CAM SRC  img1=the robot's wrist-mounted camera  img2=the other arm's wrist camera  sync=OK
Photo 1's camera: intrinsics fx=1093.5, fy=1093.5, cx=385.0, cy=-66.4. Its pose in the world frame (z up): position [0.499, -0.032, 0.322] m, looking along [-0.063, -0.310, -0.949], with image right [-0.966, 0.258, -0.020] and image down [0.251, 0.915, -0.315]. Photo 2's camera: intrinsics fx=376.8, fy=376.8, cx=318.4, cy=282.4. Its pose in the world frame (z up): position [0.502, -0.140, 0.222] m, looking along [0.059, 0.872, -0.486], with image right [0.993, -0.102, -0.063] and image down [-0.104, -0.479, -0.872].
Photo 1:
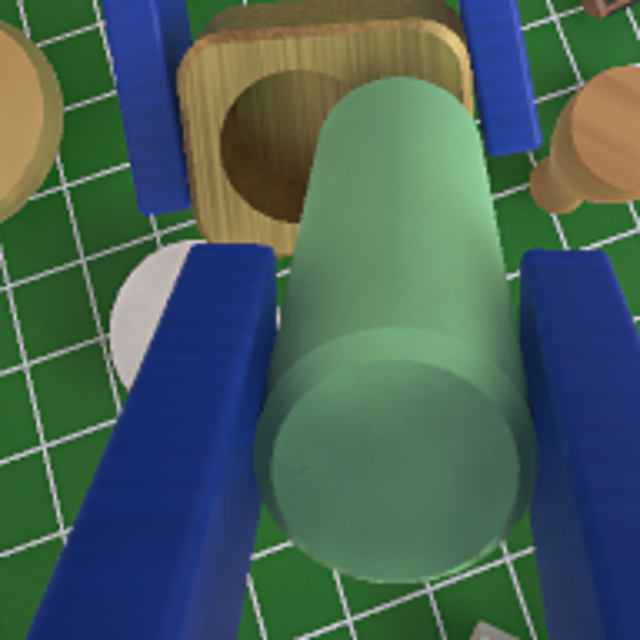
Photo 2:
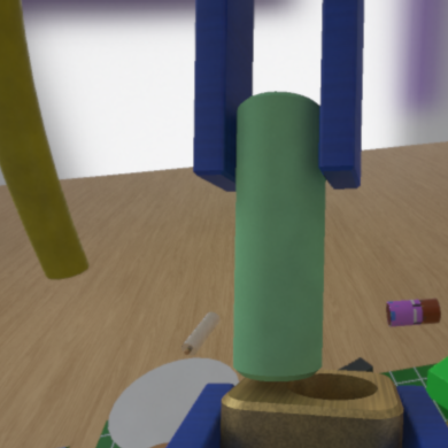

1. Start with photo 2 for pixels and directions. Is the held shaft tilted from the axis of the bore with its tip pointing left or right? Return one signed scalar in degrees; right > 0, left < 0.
1
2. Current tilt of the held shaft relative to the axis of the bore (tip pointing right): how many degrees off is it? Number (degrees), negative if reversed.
1
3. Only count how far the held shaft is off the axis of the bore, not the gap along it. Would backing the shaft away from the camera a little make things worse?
Yes
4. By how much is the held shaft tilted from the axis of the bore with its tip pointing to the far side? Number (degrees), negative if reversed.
0
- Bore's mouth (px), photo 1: [300, 147]
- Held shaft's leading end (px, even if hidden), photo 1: [399, 152]
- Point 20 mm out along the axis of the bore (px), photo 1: [285, 199]
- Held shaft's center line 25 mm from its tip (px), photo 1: [398, 220]
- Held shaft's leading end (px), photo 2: [278, 371]
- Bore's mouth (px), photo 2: [331, 385]
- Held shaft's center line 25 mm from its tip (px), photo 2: [279, 286]
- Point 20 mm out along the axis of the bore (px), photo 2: [334, 316]
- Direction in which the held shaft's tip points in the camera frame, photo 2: [-0.02, 1.00, 0.02]
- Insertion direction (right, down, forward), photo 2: [-0.03, 1.00, 0.02]
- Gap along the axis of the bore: 0.0030 m
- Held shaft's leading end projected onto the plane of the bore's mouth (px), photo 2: [277, 381]
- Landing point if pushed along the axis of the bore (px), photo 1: [399, 145]
